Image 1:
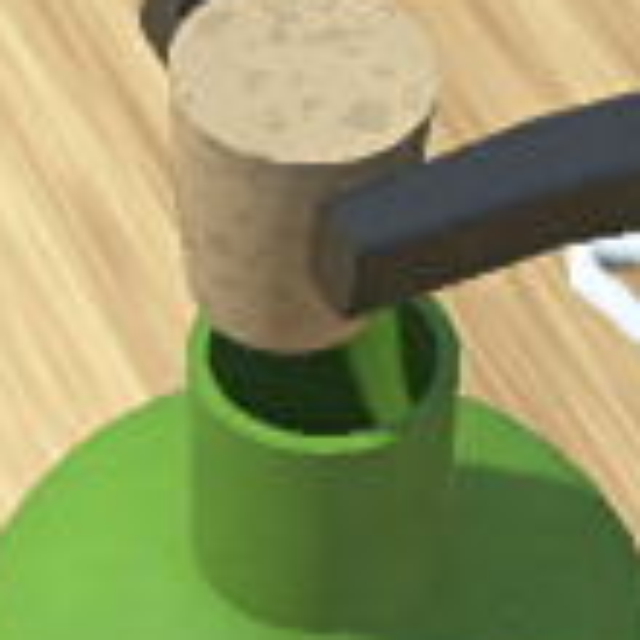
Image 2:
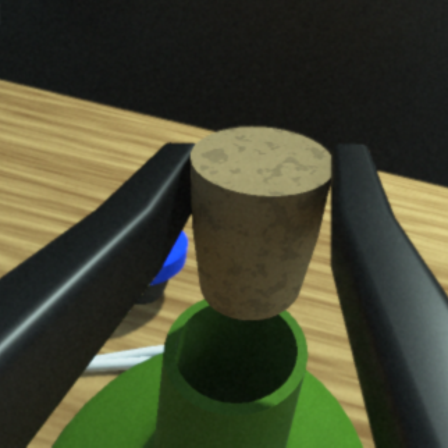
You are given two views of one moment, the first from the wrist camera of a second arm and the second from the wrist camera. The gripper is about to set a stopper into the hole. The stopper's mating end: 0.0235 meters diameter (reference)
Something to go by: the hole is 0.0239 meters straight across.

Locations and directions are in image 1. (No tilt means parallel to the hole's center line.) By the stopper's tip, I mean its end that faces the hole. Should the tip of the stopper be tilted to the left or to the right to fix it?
The tip should be tilted to the right.
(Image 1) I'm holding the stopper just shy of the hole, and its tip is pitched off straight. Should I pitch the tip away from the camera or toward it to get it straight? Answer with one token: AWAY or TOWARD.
TOWARD
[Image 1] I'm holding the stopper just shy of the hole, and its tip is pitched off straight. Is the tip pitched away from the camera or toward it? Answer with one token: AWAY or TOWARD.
AWAY
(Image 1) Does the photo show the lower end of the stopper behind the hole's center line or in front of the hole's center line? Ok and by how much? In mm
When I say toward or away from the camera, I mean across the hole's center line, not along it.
2.2 mm in front
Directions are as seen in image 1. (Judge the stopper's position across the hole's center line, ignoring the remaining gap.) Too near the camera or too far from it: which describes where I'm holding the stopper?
Too near the camera.
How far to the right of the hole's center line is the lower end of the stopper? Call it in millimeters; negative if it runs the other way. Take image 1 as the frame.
-3.8
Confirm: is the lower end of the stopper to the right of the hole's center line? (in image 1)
no
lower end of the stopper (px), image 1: (286, 277)
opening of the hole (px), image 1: (323, 351)
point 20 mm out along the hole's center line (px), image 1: (326, 207)
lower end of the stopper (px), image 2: (251, 279)
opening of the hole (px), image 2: (238, 345)
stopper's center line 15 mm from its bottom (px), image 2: (258, 216)
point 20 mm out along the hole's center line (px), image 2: (252, 264)
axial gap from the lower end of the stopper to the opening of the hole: 12.5 mm
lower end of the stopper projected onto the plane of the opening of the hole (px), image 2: (242, 327)
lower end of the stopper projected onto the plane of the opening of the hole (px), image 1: (285, 366)
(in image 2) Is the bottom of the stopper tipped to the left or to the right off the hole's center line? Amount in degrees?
3° right
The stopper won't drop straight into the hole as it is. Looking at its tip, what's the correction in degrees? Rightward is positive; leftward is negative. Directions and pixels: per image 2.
-3°
